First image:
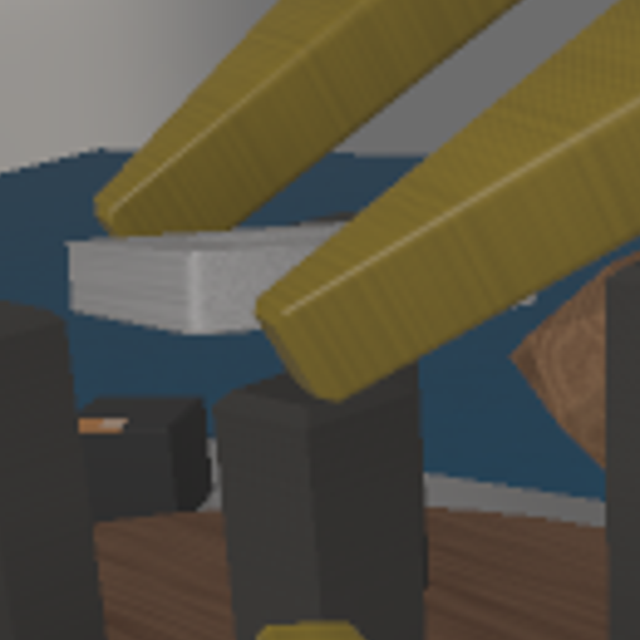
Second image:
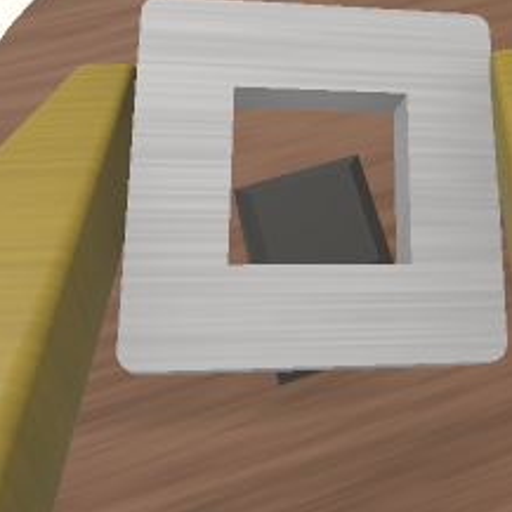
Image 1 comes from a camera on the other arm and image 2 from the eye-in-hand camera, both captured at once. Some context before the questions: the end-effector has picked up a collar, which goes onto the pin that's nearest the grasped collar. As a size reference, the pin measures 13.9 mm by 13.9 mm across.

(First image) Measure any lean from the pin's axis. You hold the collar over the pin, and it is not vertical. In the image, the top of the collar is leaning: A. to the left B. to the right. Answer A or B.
B

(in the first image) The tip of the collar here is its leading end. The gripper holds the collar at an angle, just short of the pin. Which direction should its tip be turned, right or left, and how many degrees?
Right, 2 degrees

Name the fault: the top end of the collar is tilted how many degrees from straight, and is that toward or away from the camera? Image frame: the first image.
8 degrees away from the camera

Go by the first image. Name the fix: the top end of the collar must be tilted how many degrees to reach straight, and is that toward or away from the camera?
8 degrees toward the camera

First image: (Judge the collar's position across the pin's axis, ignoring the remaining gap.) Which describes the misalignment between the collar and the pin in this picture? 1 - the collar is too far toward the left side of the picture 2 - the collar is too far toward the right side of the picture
1

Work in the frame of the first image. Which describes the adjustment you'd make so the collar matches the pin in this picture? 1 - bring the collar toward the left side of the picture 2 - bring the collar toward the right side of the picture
2

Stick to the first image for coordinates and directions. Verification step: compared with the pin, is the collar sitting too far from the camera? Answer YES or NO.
NO

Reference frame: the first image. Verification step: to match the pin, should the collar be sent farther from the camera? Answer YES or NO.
YES
